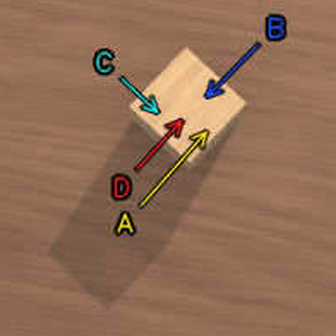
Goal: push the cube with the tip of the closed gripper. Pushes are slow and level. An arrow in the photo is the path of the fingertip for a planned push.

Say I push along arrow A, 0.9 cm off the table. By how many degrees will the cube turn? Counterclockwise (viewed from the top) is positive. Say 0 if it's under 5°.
56
